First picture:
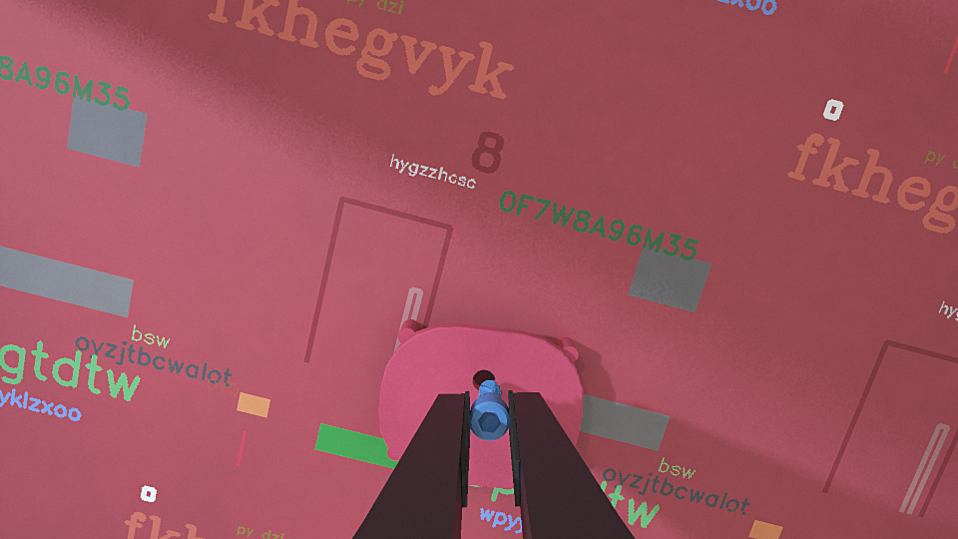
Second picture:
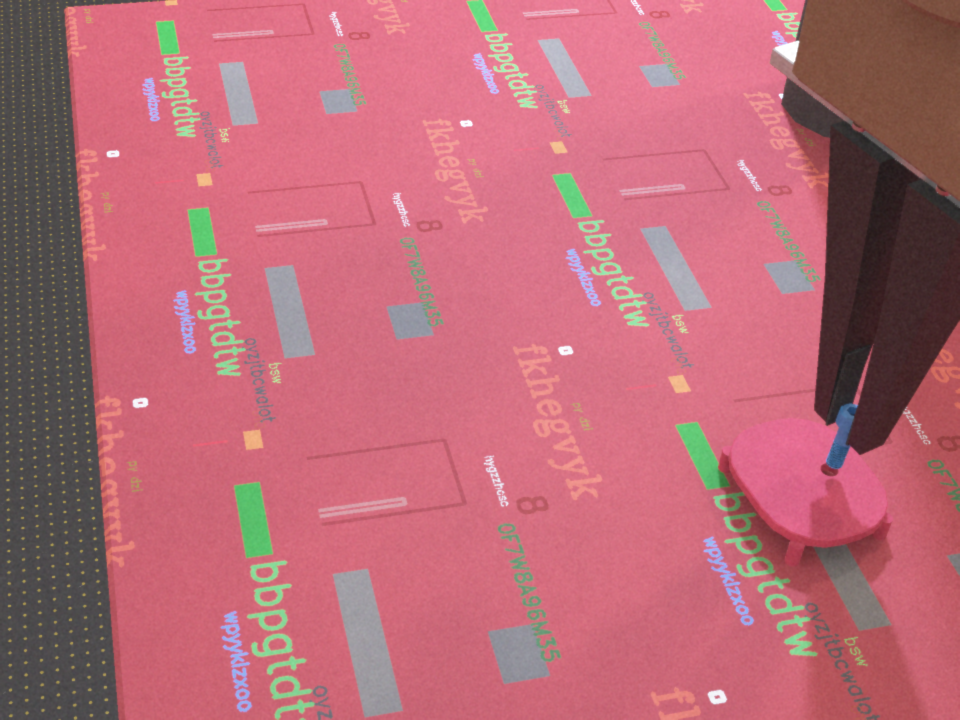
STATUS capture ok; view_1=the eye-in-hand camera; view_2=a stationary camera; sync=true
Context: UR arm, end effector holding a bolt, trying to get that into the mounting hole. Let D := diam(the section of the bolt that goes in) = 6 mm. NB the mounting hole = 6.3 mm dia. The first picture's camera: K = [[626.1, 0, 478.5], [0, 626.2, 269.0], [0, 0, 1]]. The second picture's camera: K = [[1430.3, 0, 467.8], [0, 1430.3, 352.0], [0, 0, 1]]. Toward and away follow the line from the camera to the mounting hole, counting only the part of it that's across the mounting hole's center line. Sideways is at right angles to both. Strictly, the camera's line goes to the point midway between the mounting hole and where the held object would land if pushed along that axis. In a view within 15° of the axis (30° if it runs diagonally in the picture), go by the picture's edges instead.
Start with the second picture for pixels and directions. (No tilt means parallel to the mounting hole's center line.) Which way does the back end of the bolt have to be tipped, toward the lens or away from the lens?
Toward the lens
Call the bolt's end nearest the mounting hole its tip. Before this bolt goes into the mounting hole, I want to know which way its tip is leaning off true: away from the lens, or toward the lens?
Toward the lens
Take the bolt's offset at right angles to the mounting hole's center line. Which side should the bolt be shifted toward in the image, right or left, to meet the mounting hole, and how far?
Left, 0.8 mm
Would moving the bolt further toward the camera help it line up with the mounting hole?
No
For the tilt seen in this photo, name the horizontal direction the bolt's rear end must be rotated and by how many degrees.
Left, 3°
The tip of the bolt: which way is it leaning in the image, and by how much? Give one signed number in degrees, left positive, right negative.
3°
